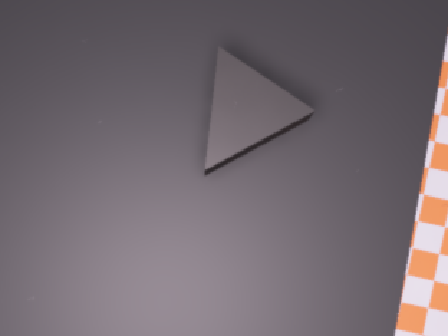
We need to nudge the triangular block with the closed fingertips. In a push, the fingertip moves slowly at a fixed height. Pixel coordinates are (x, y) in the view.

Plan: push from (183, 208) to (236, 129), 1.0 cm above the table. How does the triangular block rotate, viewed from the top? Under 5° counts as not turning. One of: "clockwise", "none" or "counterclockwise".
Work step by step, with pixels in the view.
In the view, it goes mostly up.
The center of mass is at (244, 114).
The push's line passes through the center of mass.
Pushing up, through the center of mass, slides it with almost no turn.
Answer: none
